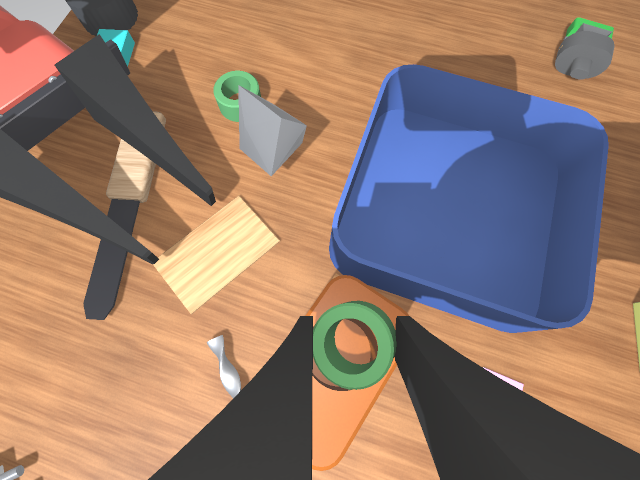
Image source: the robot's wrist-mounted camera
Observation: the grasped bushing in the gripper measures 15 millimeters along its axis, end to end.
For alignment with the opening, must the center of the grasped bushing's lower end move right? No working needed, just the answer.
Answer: no
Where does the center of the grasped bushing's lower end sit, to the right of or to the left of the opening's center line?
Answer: right
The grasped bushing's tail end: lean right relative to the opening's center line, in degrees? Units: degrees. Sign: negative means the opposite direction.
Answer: -18
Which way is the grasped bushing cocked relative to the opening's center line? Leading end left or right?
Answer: right
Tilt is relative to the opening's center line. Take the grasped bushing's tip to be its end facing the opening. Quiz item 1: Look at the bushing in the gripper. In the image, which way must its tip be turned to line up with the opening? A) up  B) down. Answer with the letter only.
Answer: B
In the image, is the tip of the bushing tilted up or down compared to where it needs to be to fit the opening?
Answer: up
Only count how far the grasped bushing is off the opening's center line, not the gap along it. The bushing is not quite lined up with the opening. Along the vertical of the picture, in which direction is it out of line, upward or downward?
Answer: Upward
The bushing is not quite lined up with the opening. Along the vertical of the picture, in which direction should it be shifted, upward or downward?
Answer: Downward
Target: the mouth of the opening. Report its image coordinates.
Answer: [341, 351]
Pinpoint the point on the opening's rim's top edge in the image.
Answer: [340, 313]
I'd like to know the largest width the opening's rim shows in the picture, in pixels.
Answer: 78
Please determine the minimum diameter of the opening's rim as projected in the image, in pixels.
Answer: 73
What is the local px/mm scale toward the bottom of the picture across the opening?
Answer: 2.6
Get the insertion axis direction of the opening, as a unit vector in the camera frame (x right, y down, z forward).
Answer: [0.00, 0.31, 0.95]
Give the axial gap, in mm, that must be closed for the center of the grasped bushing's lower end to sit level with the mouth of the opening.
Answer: Hard to tell from nearly end-on: probably 4 to 20 mm. A side view would settle it.
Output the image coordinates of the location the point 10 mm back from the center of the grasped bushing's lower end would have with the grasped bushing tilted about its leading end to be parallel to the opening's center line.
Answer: [361, 337]
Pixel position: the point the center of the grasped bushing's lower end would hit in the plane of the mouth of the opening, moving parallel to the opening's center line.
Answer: [356, 339]
